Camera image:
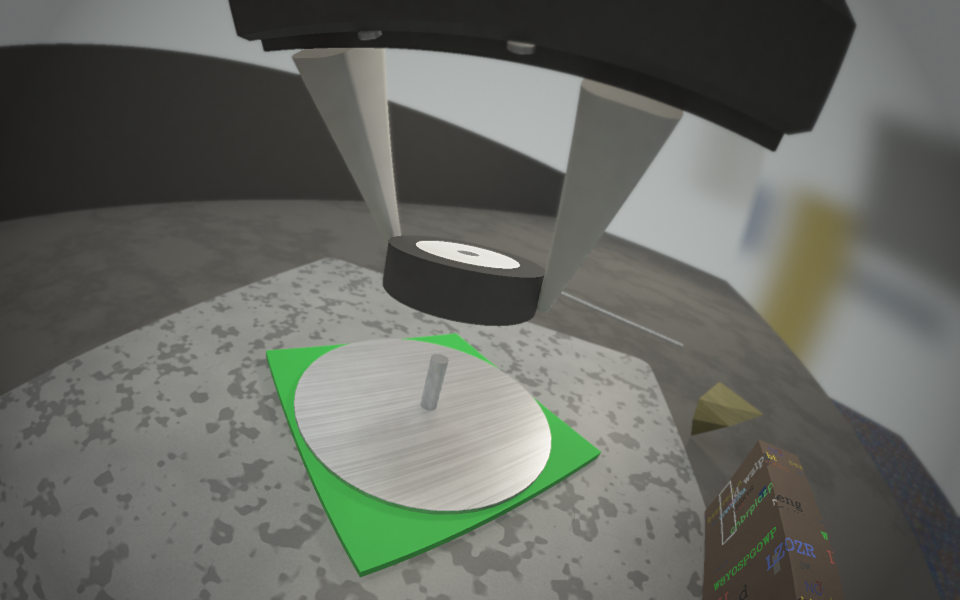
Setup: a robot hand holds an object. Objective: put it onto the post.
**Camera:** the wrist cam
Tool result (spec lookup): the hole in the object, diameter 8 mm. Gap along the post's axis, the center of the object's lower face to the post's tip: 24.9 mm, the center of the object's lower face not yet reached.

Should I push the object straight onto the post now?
Not yet. Tilt the object's rear end 3° to the right and 3° toward the viewer, pivoting on its lower end. Move the object 1.2 mm to the left and 3.0 mm toward the viewer. Then guide it straight on.
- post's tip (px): (439, 358)
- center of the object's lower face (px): (459, 295)
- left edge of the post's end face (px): (431, 356)
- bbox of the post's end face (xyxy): [431, 353, 448, 363]
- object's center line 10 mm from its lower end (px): (464, 268)
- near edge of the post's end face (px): (438, 363)
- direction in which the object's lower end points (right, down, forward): [-0.21, 0.94, 0.28]
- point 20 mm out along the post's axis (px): (452, 310)
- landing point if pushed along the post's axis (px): (443, 355)
